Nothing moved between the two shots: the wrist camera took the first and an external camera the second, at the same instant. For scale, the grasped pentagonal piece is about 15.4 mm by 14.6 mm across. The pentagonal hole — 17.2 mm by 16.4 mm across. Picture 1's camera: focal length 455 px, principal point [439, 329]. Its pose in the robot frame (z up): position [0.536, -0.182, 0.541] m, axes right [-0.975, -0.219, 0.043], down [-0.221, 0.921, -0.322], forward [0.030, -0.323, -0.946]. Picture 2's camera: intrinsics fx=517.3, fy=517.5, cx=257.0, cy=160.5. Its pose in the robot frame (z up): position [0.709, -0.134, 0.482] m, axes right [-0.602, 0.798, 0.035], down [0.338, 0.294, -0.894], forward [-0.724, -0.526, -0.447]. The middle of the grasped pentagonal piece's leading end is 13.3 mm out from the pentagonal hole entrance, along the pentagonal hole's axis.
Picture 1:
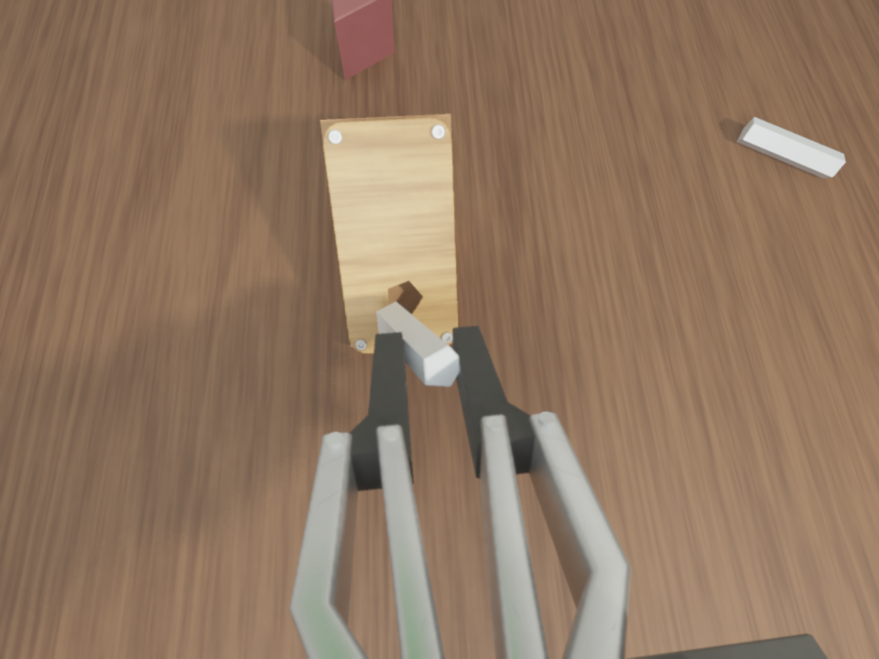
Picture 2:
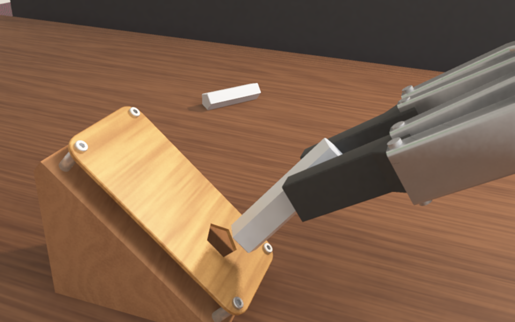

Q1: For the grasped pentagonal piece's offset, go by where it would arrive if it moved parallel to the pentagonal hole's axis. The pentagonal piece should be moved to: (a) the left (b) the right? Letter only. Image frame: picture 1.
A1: b
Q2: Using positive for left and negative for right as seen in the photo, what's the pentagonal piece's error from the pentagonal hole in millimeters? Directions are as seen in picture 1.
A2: +6 mm
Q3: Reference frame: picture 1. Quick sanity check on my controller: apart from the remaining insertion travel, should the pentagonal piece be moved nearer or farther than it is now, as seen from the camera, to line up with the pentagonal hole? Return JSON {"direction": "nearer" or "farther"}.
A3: {"direction": "nearer"}
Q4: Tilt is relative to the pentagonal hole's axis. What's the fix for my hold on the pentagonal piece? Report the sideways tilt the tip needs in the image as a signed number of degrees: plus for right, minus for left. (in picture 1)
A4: 18°
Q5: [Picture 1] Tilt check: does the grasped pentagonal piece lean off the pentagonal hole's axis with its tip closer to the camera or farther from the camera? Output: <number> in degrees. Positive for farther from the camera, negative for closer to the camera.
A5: 2
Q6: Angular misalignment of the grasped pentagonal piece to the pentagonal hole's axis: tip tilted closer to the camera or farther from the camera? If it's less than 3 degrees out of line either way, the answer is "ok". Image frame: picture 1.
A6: ok
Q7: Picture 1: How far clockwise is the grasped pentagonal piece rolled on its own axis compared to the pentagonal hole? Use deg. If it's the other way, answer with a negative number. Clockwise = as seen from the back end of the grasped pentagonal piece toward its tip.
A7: 0
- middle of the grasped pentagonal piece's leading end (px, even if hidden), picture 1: [391, 318]
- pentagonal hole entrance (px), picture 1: [404, 298]
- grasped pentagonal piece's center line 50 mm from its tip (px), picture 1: [436, 361]
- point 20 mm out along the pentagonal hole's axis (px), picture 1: [405, 313]
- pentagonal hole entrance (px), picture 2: [221, 239]
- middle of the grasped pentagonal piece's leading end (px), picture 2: [242, 240]
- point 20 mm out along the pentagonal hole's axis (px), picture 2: [249, 217]
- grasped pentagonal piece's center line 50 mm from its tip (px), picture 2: [327, 161]
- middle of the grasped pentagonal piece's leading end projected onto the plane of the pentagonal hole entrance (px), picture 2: [223, 254]
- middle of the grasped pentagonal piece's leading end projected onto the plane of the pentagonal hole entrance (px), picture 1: [391, 308]
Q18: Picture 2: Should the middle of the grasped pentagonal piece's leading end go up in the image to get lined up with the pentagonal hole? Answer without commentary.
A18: yes
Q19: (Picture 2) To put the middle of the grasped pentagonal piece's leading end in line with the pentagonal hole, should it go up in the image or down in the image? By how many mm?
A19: up, 6 mm
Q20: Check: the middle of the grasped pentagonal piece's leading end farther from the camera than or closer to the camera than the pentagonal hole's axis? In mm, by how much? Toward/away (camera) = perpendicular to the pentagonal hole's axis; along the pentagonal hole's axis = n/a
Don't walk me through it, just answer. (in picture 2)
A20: closer, 5 mm
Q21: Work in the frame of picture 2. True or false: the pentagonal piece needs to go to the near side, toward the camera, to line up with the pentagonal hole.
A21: False
